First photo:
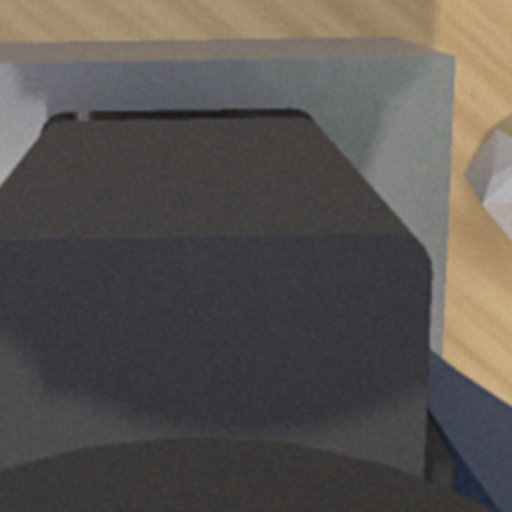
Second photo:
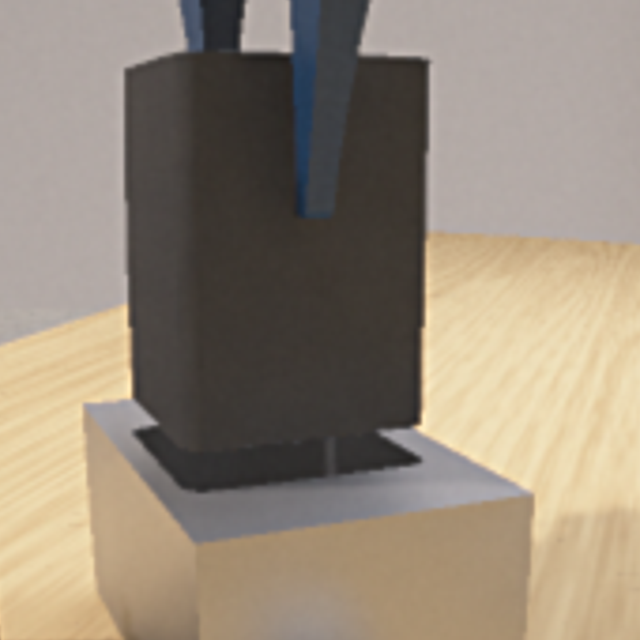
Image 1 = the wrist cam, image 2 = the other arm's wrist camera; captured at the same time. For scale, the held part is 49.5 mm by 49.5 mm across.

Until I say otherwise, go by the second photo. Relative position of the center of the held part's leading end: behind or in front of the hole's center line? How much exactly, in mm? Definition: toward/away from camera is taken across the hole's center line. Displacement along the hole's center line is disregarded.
0 mm
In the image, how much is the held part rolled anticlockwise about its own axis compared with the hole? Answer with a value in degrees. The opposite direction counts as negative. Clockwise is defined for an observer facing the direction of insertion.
0
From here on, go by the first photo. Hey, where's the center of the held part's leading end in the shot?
[183, 257]
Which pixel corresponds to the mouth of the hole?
[181, 244]
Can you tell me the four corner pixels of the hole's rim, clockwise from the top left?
[38, 111], [319, 107], [315, 369], [51, 374]
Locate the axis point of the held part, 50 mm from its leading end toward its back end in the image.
[187, 376]
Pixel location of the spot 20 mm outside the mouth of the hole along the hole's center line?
[181, 279]
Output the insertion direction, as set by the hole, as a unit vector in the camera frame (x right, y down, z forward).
[-0.02, -0.21, 0.98]
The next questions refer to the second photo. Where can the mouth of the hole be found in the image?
[270, 444]
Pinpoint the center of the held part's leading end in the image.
[269, 409]
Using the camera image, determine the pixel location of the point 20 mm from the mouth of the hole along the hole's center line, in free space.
[268, 351]
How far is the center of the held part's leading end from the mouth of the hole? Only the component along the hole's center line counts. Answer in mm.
8 mm
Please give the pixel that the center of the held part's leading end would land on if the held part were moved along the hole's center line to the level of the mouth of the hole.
[270, 445]
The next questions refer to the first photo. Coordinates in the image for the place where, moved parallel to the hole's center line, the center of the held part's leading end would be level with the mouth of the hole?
[183, 245]
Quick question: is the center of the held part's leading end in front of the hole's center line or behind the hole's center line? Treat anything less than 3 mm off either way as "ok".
ok
